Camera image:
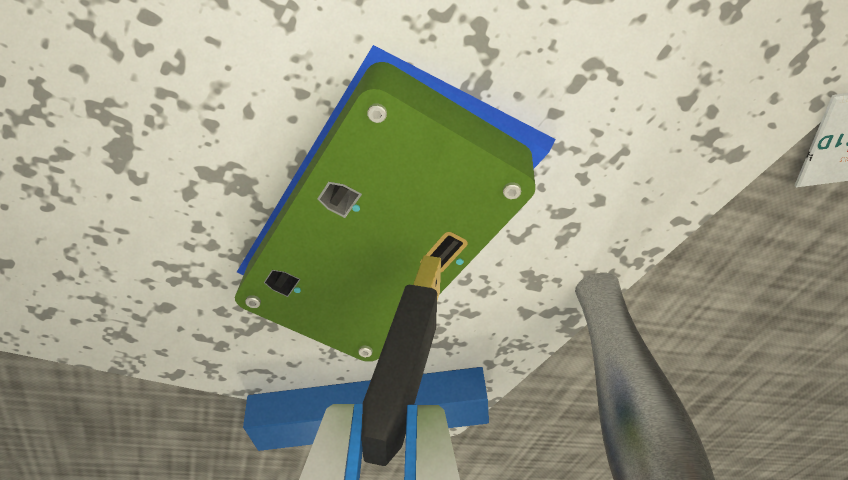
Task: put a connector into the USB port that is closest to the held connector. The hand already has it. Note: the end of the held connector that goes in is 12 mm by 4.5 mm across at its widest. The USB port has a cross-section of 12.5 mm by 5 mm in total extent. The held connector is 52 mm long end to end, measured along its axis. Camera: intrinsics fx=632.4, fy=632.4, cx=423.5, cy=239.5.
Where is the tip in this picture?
(431, 274)
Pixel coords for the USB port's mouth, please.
(443, 252)
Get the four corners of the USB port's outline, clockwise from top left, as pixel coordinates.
(448, 234), (464, 242), (438, 270), (423, 262)
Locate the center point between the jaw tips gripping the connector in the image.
(386, 411)
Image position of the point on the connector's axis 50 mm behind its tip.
(377, 442)
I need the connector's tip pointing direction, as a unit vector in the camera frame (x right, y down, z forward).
[0.22, -0.60, 0.77]
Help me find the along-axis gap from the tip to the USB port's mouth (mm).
13 mm
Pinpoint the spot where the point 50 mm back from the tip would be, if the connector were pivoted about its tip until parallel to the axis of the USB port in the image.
(416, 453)
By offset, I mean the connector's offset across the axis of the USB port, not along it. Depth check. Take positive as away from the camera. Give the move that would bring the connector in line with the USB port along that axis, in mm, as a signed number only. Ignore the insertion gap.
+5
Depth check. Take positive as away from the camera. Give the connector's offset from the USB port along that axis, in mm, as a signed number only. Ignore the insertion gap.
-5
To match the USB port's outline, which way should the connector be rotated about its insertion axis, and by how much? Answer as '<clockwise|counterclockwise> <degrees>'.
clockwise 32
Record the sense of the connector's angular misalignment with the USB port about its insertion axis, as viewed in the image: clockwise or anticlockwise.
anticlockwise
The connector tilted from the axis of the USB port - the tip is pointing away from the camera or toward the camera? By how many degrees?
away, 2°
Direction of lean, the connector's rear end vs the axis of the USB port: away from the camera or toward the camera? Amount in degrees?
toward, 2°
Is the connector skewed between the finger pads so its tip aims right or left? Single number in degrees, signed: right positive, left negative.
12
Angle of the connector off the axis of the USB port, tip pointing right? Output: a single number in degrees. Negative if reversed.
9
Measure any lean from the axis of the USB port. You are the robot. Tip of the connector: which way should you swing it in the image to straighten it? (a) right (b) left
b
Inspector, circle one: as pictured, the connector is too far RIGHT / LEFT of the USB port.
Left
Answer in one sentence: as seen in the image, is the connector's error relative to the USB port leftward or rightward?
Its error is leftward.
